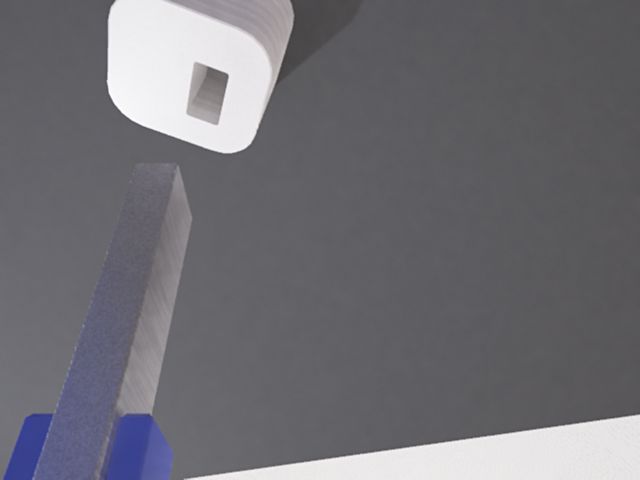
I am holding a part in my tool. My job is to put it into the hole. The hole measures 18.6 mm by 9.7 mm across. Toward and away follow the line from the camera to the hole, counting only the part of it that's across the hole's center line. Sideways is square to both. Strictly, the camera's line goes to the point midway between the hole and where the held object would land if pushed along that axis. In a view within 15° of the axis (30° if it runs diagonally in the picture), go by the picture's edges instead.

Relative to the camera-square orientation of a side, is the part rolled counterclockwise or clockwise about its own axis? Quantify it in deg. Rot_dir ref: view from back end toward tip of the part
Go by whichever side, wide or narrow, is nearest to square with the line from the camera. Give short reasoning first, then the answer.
Across its tip, its midline runs from [149, 190] to [182, 190]
Square to the camera, that would run from [149, 185] to [182, 194]
So it's rolled about 22° counterclockwise
=> Counterclockwise, 22°

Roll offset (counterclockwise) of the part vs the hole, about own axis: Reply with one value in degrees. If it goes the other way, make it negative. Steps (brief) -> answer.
Across its tip, its midline runs from [149, 190] to [182, 190]
Matched to the hole, that would run from [149, 186] to [183, 193]
So it's rolled about 18° counterclockwise
=> 18

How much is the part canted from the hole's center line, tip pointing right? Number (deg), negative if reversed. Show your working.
Tip at [166, 190]
50 mm back along its center line: [113, 392]
If it were straight, that would be at [66, 388]
The difference has a component of 43.2 px right
At about 6.0 px/mm, that's 43.2 / 6.0 = 7.2 mm
Its back end leans asin(7.2 / 50) = 8° that way, so its tip points left
=> -8

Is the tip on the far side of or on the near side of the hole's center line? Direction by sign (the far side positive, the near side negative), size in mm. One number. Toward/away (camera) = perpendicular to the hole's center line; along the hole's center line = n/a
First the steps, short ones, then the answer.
Tip at [166, 190], hole at [206, 95]
Gap along the axis ≈ 36.1 mm
Pushed straight in, it lands at [211, 99]
Its miss has a component of 1.6 px to the far side
Scale that way ≈ 2.82 px/mm
Offset = 1.6 / 2.82 = 0.6 mm
=> 0.6

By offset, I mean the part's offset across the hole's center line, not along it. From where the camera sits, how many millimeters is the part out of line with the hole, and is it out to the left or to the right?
1.8 mm, to the right
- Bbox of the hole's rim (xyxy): [185, 60, 229, 126]
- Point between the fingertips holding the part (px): [105, 431]
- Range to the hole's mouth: 15.7 cm
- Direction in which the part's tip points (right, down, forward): [0.00, -0.76, 0.65]
